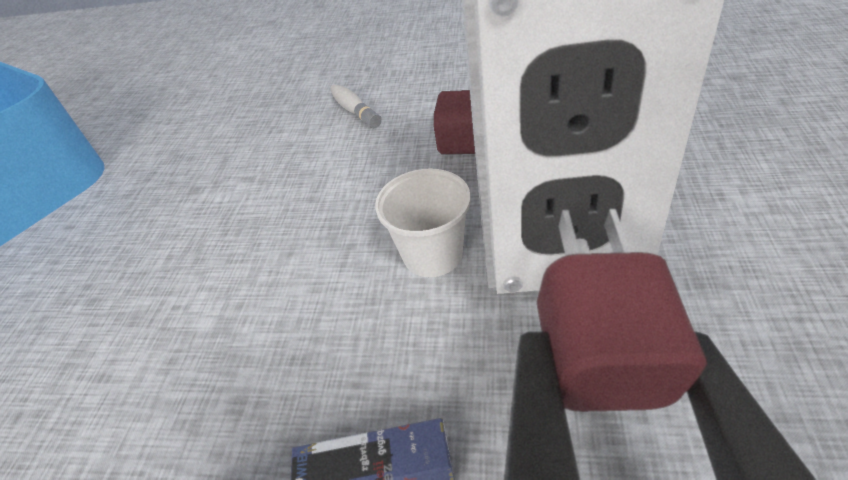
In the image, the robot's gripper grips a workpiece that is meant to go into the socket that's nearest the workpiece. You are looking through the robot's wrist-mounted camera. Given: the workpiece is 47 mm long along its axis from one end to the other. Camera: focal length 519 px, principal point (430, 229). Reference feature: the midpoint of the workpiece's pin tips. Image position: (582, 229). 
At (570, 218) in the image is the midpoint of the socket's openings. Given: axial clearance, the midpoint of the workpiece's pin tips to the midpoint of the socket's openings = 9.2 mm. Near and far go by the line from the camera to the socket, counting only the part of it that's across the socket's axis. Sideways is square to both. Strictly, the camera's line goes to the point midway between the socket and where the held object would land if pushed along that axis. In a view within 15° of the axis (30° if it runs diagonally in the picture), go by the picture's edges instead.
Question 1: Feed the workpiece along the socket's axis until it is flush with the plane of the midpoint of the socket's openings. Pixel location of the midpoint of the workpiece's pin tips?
(575, 207)
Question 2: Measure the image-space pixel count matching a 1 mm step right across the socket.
3.4
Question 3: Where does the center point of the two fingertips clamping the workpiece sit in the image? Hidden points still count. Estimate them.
(610, 337)
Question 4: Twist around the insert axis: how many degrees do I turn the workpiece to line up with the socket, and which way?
7°, counterclockwise
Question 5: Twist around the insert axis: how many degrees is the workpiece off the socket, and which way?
7°, clockwise
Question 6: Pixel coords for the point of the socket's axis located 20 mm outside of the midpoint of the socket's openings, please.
(585, 269)
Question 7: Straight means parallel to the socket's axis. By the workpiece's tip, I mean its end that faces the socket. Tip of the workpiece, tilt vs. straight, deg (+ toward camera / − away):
4°
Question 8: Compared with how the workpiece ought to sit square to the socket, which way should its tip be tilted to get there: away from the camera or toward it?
Away from the camera
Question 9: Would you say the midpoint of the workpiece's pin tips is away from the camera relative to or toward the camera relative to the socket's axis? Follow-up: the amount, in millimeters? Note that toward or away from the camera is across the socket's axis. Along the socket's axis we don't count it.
3.9 mm toward
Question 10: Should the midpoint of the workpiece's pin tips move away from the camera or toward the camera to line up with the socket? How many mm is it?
3.9 mm away
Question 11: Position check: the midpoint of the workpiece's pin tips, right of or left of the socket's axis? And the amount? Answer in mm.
2.2 mm right
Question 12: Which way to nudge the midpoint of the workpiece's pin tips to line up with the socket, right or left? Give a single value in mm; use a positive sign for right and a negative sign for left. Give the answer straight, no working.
-2.2
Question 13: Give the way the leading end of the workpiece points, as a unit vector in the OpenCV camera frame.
[-0.02, -0.75, 0.66]
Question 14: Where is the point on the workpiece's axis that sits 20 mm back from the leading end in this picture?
(599, 287)
